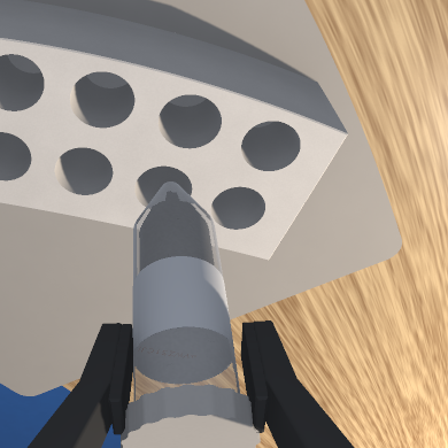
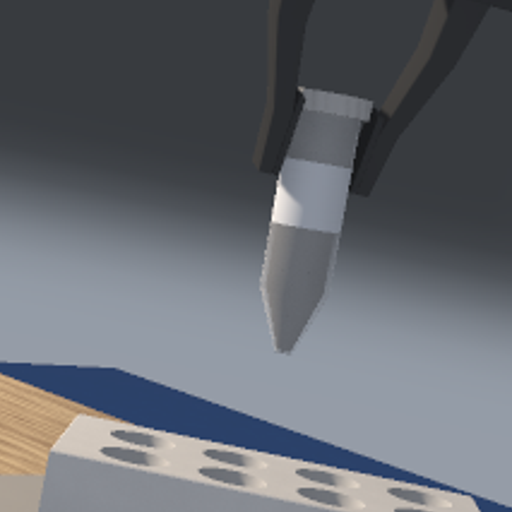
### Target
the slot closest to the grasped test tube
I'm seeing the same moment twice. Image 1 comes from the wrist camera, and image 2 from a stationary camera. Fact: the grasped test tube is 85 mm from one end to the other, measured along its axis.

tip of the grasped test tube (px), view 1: [170, 188]
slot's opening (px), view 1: [190, 122]
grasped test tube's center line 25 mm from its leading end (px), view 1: [174, 242]
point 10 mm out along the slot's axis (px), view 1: [191, 134]
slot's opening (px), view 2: [232, 477]
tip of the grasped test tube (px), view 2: [283, 352]
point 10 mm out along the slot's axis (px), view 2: [238, 449]
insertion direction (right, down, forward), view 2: [-0.20, 0.96, 0.21]
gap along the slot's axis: 45.0 mm
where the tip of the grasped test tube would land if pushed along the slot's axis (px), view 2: [255, 480]
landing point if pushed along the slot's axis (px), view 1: [168, 121]
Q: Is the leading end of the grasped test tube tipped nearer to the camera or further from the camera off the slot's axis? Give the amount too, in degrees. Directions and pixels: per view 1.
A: 1.0° nearer
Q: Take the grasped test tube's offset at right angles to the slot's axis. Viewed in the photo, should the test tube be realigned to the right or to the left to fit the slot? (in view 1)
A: Right
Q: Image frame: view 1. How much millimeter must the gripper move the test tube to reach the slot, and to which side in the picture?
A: 8.0 mm to the right
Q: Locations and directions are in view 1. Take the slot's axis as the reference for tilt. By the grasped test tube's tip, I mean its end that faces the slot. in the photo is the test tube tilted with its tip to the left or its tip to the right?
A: left
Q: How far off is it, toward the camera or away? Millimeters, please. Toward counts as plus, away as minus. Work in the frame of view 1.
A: +1.0 mm
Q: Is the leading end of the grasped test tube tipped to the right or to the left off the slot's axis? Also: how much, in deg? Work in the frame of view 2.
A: 2.1° right
